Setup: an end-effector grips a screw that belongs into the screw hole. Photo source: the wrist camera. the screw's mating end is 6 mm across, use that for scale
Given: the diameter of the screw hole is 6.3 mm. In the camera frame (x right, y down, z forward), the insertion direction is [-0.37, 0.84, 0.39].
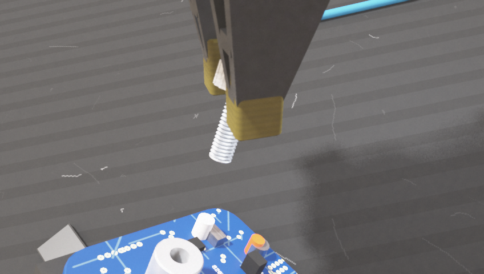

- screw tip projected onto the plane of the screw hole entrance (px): (177, 257)
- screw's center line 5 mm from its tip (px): (225, 140)
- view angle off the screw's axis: 71 degrees

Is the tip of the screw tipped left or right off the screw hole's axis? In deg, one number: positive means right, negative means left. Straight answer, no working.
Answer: 5
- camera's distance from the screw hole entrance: 11.4 cm
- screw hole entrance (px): (180, 255)
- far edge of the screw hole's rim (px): (182, 248)

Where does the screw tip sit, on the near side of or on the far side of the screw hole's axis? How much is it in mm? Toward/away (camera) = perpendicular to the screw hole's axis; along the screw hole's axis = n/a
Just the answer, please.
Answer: near side, 1 mm

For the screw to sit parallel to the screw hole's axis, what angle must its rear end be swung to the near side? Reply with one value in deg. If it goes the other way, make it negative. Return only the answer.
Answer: 7
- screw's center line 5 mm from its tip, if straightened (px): (227, 142)
